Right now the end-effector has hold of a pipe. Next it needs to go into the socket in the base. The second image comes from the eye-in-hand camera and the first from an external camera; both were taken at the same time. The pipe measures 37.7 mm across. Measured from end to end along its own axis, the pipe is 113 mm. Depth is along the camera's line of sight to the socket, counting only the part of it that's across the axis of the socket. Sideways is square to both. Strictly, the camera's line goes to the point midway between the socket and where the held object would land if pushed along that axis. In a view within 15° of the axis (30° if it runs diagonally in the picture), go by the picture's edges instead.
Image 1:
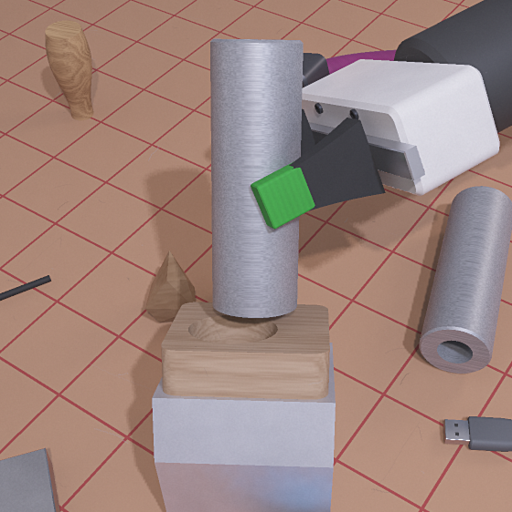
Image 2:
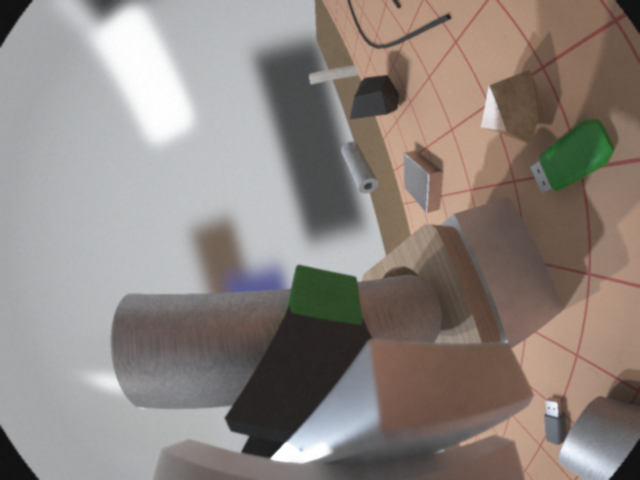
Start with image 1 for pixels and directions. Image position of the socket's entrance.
(233, 328)
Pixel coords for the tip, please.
(254, 304)
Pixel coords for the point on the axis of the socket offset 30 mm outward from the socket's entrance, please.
(232, 262)
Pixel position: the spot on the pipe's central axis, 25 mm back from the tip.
(255, 250)
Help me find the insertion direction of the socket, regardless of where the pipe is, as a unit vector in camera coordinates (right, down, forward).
[-0.01, 0.96, 0.29]
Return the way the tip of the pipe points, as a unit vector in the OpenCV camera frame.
[-0.01, 0.95, 0.30]
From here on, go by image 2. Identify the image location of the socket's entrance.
(401, 302)
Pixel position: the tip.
(409, 314)
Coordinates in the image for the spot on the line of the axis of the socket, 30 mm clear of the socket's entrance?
(355, 311)
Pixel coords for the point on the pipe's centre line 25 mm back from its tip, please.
(368, 325)
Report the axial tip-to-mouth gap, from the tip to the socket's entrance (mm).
8
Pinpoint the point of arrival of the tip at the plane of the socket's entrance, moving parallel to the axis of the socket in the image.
(420, 310)
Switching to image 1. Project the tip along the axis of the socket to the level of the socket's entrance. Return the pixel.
(254, 321)
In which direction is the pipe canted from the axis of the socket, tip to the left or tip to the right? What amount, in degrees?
0 degrees
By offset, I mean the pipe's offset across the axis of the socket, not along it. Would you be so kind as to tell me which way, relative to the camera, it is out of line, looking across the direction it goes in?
Away from the camera
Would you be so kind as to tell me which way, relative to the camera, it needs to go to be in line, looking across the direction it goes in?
Toward the camera
